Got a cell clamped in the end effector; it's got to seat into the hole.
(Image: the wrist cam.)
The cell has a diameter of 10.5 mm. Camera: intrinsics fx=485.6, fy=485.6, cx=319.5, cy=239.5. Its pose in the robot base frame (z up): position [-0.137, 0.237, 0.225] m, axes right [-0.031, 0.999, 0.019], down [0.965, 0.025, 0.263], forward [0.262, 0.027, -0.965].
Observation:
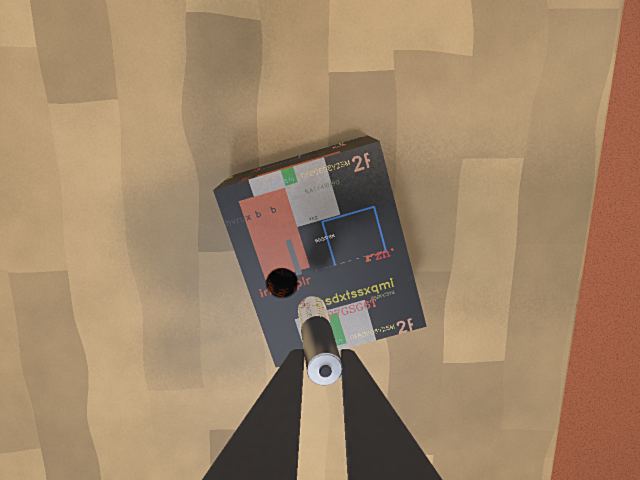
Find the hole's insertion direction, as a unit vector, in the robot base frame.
[0.00, 0.00, -1.00]
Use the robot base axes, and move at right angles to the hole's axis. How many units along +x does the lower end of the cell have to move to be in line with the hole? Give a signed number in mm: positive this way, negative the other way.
-0.4
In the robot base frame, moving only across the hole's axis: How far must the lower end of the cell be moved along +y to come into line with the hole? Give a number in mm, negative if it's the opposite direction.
-12.6
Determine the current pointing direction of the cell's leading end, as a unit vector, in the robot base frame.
[0.00, -0.08, -1.00]
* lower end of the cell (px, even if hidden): (311, 308)
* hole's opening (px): (282, 283)
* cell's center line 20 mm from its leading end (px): (317, 332)
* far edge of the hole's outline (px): (281, 297)
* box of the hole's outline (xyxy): [266, 268, 297, 297]
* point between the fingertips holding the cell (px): (322, 353)
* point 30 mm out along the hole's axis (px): (277, 311)
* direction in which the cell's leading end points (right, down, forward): [-0.10, -0.26, 0.96]
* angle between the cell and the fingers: 7 degrees
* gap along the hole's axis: 25.8 mm
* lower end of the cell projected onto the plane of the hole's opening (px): (311, 284)
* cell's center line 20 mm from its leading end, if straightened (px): (312, 332)
